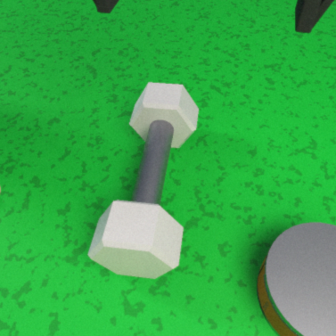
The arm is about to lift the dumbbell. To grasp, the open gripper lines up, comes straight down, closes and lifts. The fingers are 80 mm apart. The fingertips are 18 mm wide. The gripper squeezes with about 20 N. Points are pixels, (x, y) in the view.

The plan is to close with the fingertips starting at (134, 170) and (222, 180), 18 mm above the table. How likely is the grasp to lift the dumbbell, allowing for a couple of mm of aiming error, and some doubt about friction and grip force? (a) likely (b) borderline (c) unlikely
a
